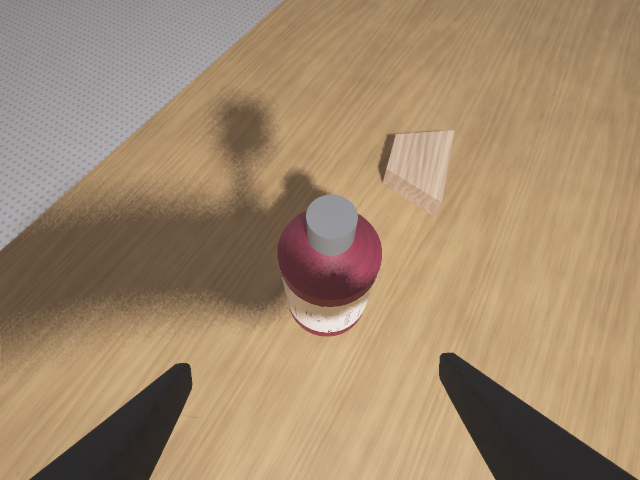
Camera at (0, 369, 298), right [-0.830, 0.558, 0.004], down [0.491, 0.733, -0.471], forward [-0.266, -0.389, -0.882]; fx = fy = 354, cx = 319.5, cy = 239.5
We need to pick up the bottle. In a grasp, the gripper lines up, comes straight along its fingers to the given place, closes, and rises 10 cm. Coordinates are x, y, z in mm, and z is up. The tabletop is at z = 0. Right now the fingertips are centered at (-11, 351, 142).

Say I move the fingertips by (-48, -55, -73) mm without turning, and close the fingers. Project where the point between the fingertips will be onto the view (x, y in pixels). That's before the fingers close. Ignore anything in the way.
(330, 276)

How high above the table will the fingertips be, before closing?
69 mm

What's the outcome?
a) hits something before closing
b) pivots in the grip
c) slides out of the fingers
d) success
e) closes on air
d
